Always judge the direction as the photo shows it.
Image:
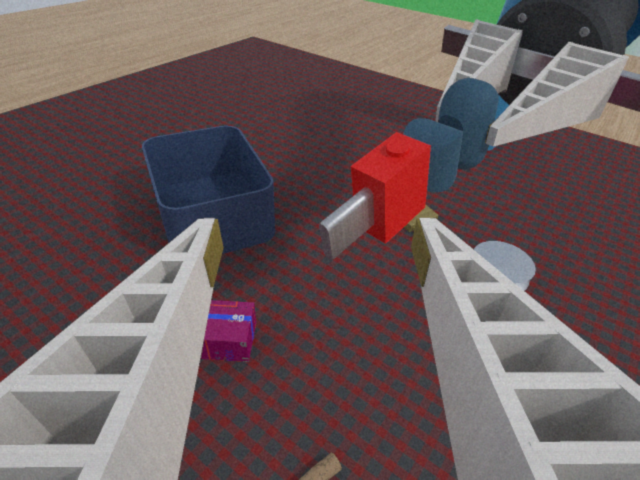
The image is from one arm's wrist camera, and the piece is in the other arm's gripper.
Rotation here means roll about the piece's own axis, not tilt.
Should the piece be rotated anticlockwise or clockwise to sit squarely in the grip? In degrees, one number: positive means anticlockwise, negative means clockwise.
-3
